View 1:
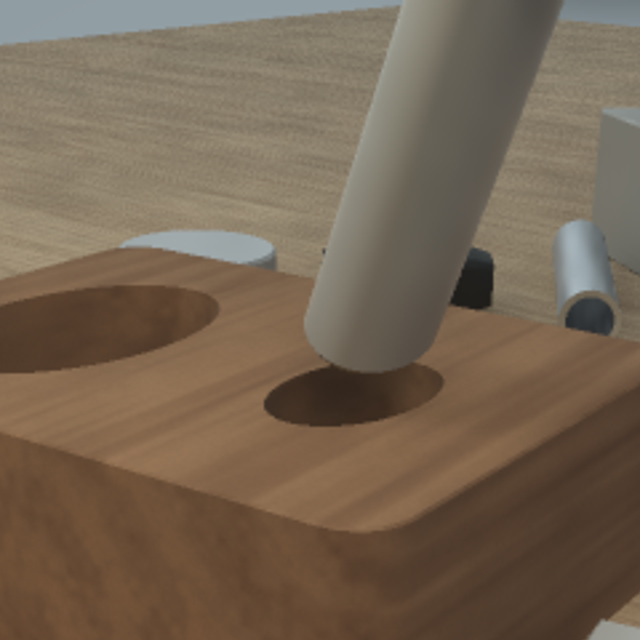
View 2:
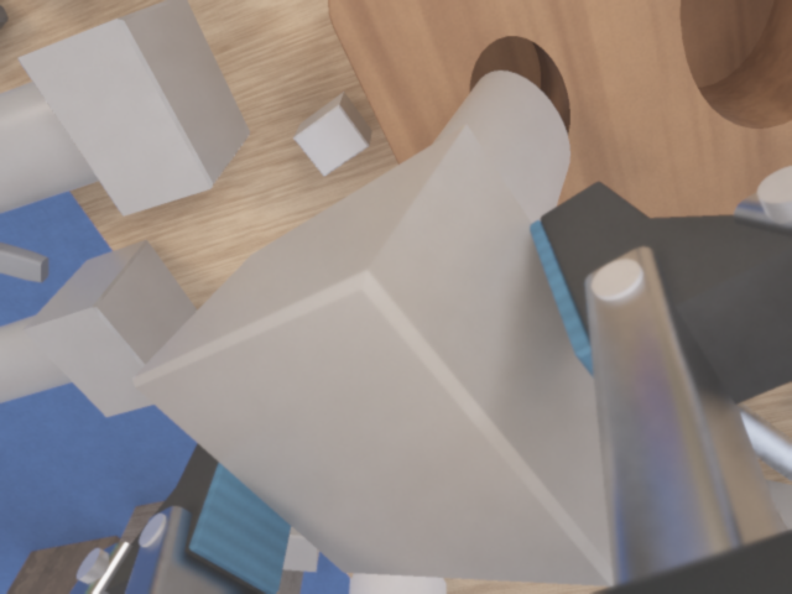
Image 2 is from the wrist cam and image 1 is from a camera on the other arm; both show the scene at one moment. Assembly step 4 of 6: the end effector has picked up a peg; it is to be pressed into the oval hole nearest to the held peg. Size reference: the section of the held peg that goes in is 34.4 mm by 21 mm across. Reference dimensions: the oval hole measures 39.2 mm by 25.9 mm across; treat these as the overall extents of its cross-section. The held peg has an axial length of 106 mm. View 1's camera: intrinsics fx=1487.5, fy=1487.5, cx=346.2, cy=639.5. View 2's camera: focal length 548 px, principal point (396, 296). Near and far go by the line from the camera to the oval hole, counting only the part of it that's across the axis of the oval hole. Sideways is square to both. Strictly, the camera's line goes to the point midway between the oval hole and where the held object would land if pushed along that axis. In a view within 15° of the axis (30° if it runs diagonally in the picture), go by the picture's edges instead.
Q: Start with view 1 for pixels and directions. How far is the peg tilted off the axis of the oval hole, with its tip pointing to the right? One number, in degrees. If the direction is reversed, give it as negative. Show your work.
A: Tip at (370, 328)
50 mm back along its center line: (471, 39)
If it were straight, that would be at (378, 5)
The difference has a component of 91.1 px to the right
At about 6.72 px/mm, that's 91.1 / 6.72 = 13.6 mm
Its tail end leans asin(13.6 / 50) = 16° that way, so its tip points to the left
Answer: -16
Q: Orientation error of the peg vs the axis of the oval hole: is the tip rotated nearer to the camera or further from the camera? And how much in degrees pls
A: further, 14 degrees
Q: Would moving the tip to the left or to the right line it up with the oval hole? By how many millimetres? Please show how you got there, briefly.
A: Tip at (370, 328), oval hole at (355, 391)
Gap along the axis ≈ 11.0 mm
Pushed straight in, it lands at (369, 391)
Its miss has a component of 13.5 px to the right
Scale that way ≈ 5.84 px/mm
Offset = 13.5 / 5.84 = 2.3 mm
Answer: left, 2.3 mm
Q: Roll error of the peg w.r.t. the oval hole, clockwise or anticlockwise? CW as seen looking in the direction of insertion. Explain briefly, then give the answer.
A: Across its tip, its midline runs from (322, 304) to (419, 352)
Matched to the oval hole, that would run from (328, 300) to (413, 356)
So it's rolled about 13° anticlockwise
Answer: anticlockwise
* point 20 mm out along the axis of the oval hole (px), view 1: (358, 274)
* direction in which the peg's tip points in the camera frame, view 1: [-0.28, 0.71, 0.65]
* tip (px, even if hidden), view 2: (521, 130)
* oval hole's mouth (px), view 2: (520, 110)
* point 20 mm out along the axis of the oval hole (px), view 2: (533, 134)
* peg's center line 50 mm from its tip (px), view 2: (469, 235)
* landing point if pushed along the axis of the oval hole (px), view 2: (515, 117)
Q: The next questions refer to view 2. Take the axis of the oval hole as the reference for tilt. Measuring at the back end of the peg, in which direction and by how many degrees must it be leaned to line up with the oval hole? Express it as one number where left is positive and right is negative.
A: -20°
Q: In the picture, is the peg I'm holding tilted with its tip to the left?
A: No
